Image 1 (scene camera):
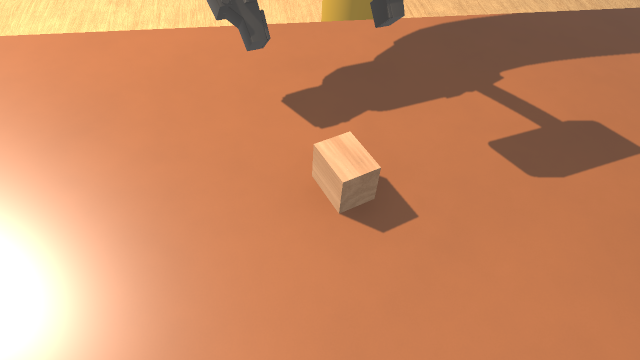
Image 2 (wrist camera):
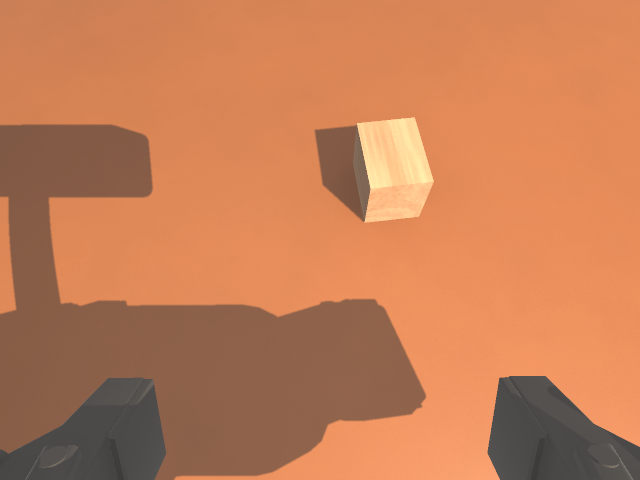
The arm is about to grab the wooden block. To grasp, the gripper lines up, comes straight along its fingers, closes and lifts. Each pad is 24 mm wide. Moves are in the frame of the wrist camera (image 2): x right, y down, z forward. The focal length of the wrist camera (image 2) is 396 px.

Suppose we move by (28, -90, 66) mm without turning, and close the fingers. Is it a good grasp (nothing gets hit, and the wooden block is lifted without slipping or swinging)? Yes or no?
Yes
